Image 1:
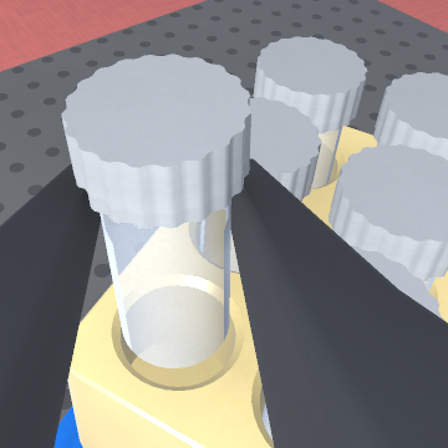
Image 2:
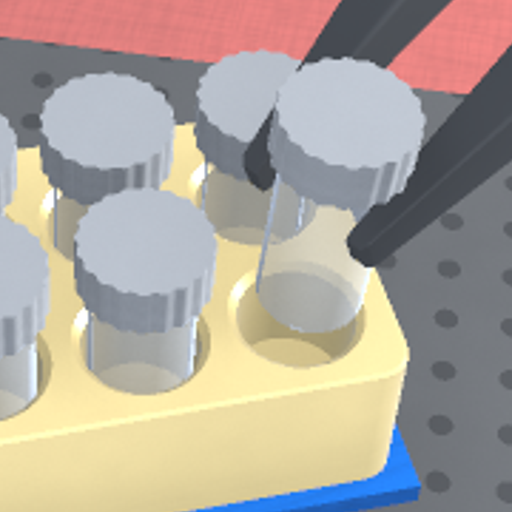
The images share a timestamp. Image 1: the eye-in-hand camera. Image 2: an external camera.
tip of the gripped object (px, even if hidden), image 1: (175, 321)
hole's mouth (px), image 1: (178, 327)
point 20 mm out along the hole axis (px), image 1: (179, 275)
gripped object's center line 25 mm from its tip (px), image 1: (169, 249)
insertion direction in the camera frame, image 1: [-0.02, 0.76, 0.65]
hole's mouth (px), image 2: (296, 312)
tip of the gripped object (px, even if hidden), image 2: (308, 291)
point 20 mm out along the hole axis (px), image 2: (304, 256)
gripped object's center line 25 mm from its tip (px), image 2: (324, 222)
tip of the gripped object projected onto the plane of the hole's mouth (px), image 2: (306, 308)
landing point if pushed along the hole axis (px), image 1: (175, 336)
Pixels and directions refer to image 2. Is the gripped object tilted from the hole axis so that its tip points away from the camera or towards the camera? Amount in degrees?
2° away
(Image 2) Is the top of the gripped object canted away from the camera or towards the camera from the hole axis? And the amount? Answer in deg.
2° towards
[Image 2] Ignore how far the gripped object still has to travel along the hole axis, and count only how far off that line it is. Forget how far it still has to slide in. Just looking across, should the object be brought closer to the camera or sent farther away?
closer
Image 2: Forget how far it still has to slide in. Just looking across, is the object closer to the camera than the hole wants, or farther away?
farther away
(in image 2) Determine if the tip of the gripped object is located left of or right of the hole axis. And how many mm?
2 mm right
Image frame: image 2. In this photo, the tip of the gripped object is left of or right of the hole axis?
right
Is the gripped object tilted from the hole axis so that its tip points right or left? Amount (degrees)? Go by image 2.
3° left
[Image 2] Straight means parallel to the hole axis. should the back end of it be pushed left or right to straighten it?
left
